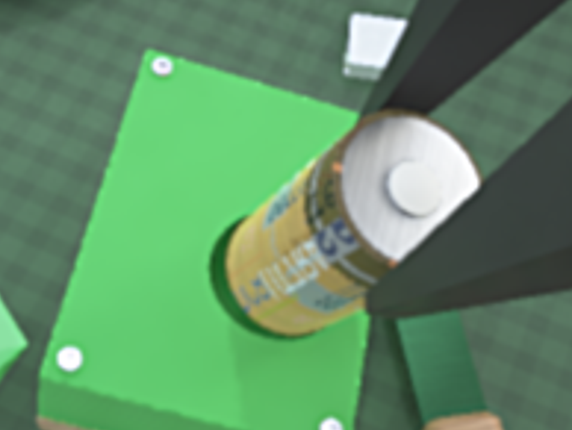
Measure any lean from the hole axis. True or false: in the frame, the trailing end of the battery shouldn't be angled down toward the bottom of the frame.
True

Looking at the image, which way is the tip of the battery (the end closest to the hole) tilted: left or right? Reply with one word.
left

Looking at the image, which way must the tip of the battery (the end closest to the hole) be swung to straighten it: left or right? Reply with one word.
right

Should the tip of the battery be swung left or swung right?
It should be swung right.

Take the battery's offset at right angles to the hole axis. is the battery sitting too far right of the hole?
yes

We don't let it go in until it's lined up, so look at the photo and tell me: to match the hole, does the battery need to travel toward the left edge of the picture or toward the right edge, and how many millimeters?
Toward the left edge, 2 mm

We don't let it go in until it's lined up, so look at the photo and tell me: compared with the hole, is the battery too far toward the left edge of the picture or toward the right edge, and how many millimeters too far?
Toward the right edge, 2 mm
